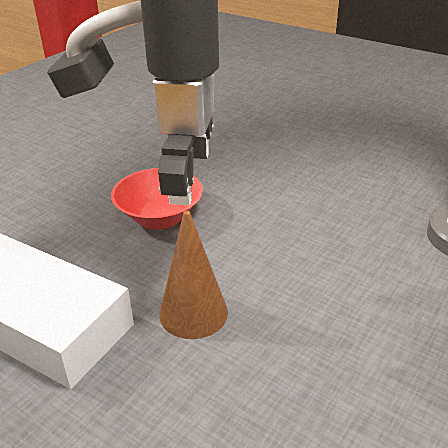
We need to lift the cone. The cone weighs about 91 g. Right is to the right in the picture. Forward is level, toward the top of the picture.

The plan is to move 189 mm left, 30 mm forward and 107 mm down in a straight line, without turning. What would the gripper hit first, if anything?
The box
